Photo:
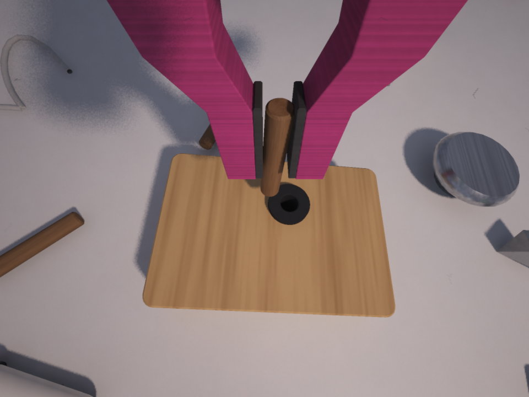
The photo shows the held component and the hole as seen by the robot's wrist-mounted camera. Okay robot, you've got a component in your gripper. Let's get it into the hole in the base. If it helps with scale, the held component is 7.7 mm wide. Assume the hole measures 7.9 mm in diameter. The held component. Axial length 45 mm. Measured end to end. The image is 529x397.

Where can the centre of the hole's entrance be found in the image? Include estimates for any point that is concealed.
(289, 202)
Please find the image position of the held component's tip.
(269, 189)
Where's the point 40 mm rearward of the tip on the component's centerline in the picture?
(278, 120)
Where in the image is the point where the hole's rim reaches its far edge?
(292, 195)
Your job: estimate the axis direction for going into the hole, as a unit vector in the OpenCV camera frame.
[-0.09, 0.38, 0.92]
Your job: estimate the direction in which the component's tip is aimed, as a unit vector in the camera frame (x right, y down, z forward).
[-0.04, 0.42, 0.91]
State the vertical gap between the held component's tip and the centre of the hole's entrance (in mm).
6.4 mm
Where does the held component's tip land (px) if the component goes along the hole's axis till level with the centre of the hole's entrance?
(268, 195)
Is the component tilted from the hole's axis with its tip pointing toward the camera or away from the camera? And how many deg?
Toward, 1 deg
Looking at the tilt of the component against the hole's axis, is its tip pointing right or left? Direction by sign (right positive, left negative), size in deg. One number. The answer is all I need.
3
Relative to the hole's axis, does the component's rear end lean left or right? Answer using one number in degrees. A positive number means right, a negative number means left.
-3
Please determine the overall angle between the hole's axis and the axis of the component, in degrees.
3 deg
